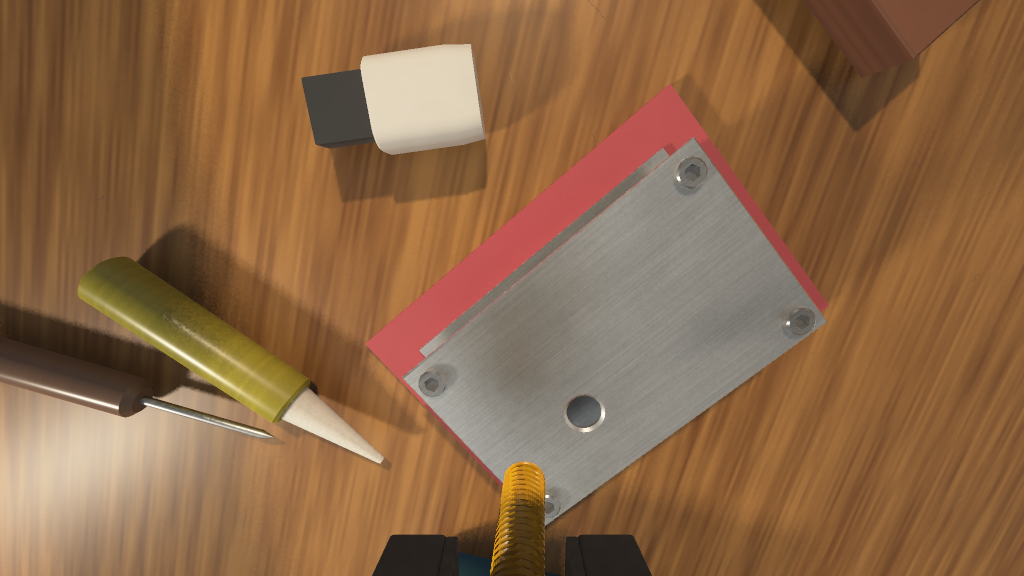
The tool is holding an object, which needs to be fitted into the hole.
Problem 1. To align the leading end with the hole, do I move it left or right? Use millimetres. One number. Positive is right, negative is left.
+15.3

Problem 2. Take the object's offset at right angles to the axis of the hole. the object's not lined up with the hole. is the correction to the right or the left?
to the right

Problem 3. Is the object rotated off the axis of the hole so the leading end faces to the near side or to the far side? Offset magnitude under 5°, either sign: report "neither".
neither

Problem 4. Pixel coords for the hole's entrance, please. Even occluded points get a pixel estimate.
[584, 413]

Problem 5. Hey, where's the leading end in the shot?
[524, 478]

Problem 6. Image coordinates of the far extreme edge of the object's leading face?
[528, 495]

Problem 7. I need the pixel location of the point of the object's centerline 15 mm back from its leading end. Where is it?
[519, 541]

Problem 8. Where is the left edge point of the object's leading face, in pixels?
[505, 480]

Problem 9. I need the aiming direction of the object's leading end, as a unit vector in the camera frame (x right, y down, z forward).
[0.08, -0.23, 0.97]

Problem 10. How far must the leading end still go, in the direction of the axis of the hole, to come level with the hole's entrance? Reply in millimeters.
25.2 mm

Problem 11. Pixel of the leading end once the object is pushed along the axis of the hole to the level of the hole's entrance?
[521, 414]
